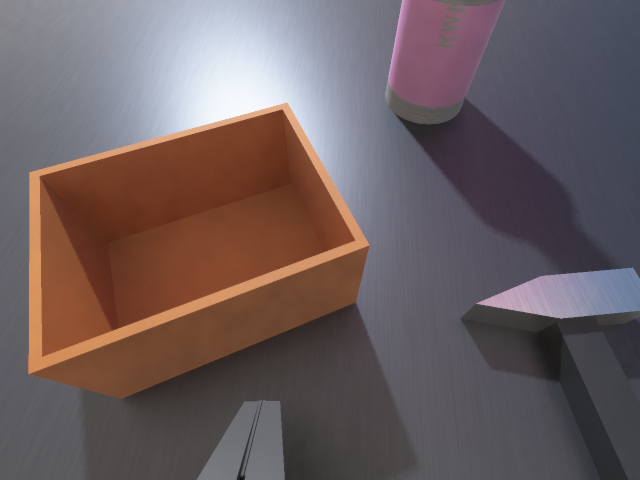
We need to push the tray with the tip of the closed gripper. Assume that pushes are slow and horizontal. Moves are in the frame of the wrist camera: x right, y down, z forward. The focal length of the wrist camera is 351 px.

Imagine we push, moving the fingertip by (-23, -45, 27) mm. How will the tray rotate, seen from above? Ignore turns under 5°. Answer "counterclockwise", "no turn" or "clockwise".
no turn
